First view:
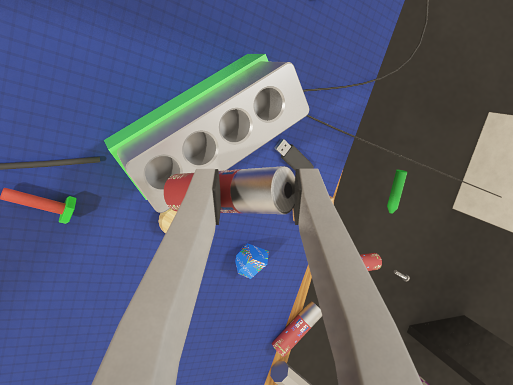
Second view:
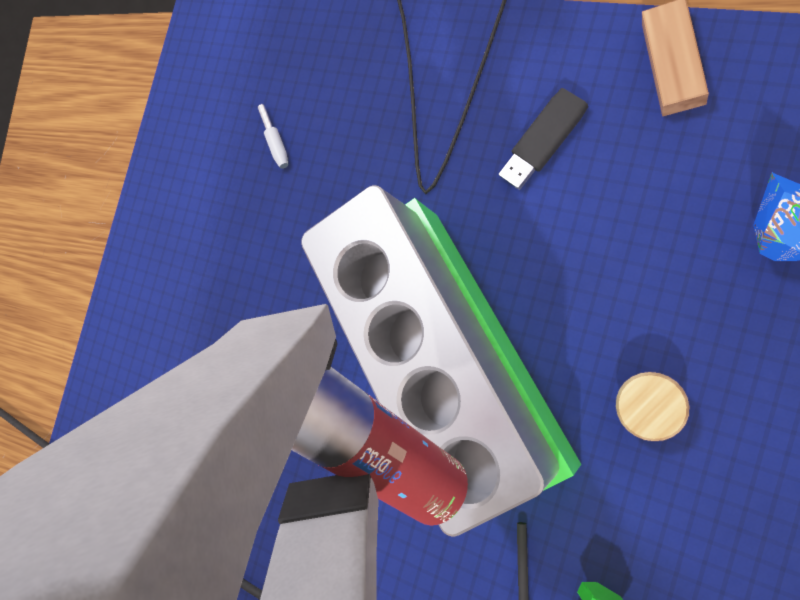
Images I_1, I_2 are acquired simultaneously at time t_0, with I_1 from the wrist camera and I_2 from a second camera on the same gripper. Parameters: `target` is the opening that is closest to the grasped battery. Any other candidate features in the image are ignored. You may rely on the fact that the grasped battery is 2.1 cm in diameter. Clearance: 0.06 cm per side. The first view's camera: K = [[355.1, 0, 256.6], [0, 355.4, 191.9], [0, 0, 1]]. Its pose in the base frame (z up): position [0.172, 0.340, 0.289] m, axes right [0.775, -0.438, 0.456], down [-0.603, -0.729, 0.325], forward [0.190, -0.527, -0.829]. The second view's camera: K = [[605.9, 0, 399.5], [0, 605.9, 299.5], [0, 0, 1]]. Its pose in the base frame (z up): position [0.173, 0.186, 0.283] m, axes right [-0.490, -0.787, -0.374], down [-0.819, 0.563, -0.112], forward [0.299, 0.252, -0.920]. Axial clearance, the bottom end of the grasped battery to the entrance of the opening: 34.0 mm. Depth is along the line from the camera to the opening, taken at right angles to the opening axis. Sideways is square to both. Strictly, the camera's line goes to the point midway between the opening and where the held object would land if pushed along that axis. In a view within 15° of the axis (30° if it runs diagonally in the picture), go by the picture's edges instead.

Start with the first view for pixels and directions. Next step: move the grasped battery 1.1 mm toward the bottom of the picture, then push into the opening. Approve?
Not yet. That move goes the wrong way. Tilt the grasped battery's back end 28° to the left and 13° toward the bottom of the picture, pivoting on its tip. Move the grasped battery 1.1 mm toward the top of the picture. Then slide it straight in.
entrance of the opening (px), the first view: (163, 173)
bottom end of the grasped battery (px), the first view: (178, 192)
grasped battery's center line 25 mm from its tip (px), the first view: (210, 192)
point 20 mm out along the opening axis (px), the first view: (171, 183)
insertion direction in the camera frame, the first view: [-0.46, -0.32, 0.83]
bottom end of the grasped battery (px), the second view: (437, 489)
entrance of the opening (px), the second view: (465, 472)
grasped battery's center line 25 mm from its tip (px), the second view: (390, 459)
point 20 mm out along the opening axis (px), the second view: (448, 481)
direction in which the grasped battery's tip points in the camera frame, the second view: [0.55, 0.53, 0.64]
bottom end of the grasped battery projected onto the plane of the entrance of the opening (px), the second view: (468, 472)
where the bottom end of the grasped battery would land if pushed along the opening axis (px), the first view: (163, 175)
